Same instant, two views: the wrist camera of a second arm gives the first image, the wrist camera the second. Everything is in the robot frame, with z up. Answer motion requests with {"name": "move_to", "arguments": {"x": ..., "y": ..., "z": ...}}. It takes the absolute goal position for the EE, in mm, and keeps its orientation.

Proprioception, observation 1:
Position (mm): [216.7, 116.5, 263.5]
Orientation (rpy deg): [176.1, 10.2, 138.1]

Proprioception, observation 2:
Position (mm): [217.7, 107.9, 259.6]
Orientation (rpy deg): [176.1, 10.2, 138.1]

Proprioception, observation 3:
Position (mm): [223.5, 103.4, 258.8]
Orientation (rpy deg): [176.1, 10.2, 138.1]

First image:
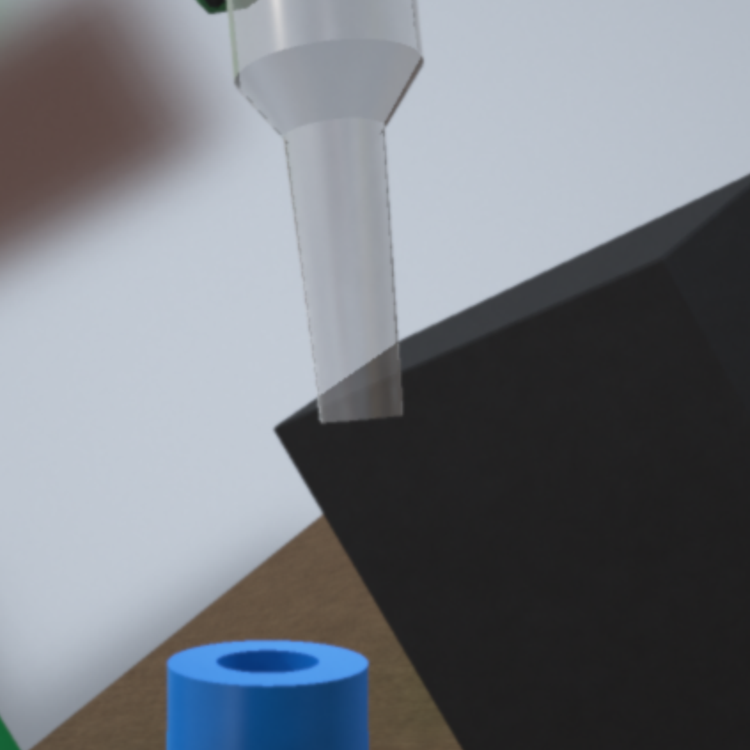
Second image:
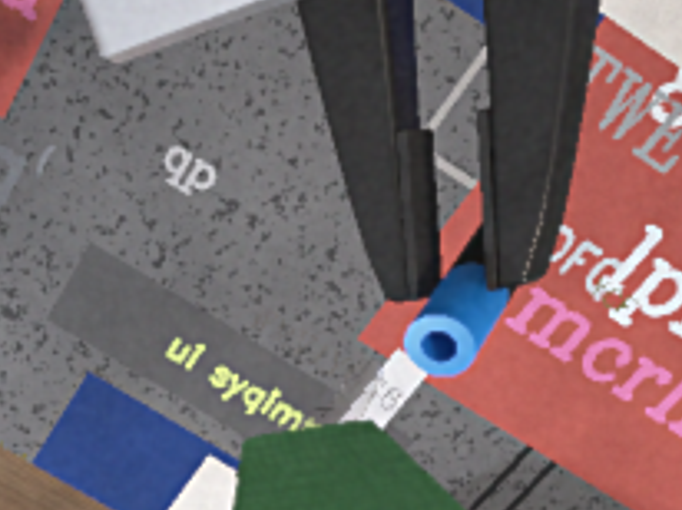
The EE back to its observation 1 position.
{"name": "move_to", "arguments": {"x": 216.7, "y": 116.5, "z": 263.5}}
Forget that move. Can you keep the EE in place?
{"name": "move_to", "arguments": {"x": 223.5, "y": 103.4, "z": 258.8}}
